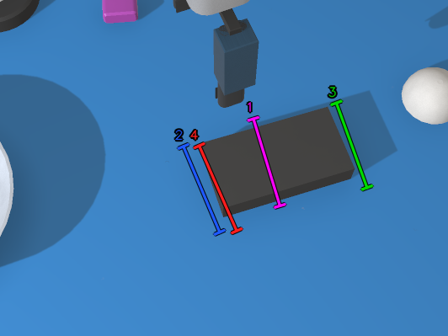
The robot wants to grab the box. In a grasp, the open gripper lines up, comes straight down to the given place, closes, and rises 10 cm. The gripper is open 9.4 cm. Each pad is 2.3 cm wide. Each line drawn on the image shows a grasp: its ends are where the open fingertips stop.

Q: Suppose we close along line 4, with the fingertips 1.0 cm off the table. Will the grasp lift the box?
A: Yes.
